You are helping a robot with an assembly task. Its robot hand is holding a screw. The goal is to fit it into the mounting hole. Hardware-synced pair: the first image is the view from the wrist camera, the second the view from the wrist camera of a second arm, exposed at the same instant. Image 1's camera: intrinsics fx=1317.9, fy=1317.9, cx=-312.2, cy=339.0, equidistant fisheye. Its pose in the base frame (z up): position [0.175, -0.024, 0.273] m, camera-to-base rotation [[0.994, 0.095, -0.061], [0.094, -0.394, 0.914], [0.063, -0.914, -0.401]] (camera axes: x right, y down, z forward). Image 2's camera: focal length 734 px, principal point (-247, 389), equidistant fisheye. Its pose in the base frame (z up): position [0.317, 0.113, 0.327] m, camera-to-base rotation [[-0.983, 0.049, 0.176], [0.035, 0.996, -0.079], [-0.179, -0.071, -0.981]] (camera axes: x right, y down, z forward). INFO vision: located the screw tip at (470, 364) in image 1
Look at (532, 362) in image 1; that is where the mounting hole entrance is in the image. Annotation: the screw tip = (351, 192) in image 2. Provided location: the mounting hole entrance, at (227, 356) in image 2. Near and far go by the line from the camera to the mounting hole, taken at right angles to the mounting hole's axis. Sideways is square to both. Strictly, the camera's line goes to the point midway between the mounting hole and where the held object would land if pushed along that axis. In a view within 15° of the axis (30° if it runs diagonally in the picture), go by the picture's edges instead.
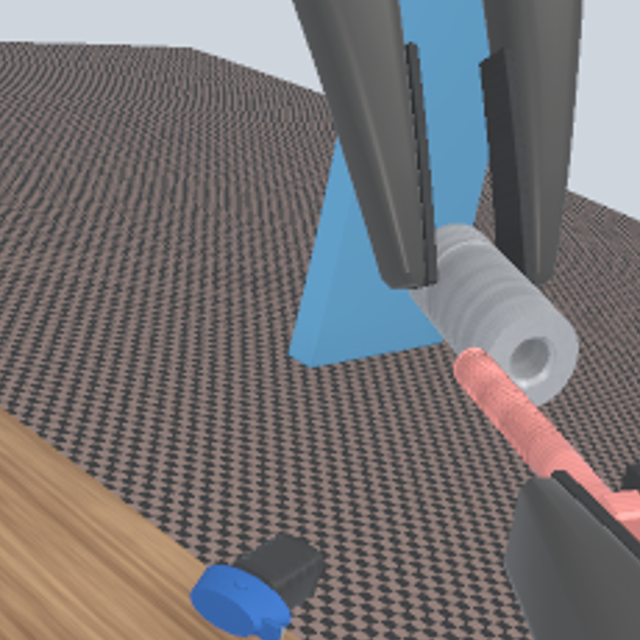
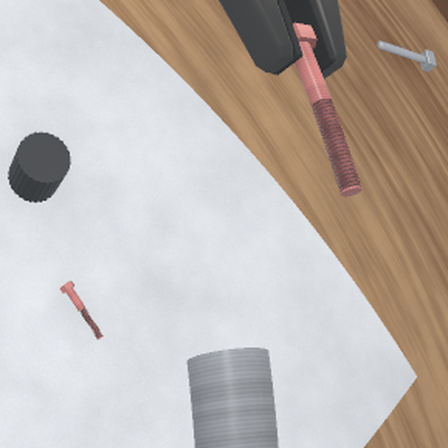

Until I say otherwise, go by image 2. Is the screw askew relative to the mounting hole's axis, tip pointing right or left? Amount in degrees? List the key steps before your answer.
Tip at (351, 192)
20 mm back along its center line: (312, 78)
If it were straight, that would be at (317, 79)
The difference has a component of 5.0 px left
At about 5.53 px/mm, that's 5.0 / 5.53 = 0.9 mm
Its tail end leans asin(0.9 / 20) = 3° that way, so its tip points right
Final answer: 3° right
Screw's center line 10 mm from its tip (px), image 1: (519, 420)
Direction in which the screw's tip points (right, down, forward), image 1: [0.04, -0.46, 0.88]
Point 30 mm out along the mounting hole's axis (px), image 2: (195, 170)
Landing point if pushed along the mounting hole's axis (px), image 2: (381, 338)
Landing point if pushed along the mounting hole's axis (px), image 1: (386, 262)
